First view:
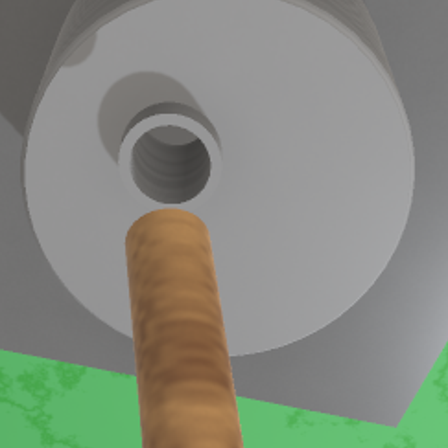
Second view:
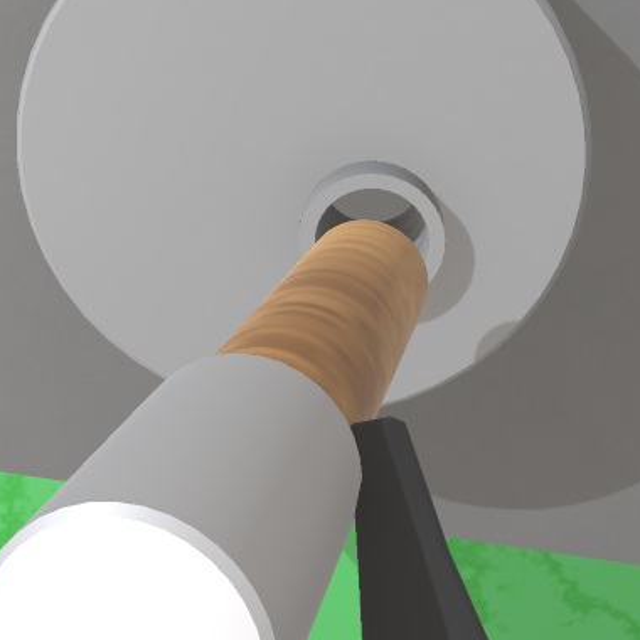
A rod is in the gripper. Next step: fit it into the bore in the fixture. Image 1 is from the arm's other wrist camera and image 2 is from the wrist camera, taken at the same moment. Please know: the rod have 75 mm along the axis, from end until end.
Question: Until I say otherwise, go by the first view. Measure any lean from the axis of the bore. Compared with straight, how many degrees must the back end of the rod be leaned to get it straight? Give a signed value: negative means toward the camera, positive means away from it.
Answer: -11°

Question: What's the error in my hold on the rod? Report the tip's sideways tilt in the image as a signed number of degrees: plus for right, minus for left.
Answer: -9°

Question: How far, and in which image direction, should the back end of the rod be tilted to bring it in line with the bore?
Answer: 9° to the left

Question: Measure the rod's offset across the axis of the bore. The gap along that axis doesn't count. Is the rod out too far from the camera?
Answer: Yes

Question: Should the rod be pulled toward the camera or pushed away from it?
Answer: pulled

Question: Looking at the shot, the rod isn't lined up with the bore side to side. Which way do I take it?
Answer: Left

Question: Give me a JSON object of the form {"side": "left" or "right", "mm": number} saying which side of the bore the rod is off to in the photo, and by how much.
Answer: {"side": "right", "mm": 0.7}
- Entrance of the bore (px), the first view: (170, 166)
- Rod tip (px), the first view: (167, 242)
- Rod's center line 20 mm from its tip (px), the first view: (180, 350)
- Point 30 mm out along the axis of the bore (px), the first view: (159, 275)
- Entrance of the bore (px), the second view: (371, 241)
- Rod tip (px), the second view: (365, 281)
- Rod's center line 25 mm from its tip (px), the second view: (318, 354)
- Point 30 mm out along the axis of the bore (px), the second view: (372, 374)
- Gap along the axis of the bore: 16.9 mm
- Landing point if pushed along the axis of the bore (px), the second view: (366, 216)
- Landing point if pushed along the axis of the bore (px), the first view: (172, 185)
